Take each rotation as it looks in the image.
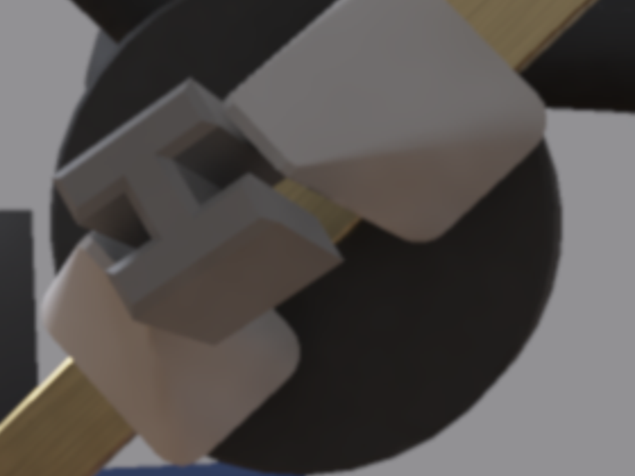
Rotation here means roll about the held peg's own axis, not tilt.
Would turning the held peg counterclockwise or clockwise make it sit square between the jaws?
counterclockwise
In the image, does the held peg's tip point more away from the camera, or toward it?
toward
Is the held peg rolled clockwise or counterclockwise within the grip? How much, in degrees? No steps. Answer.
10° clockwise
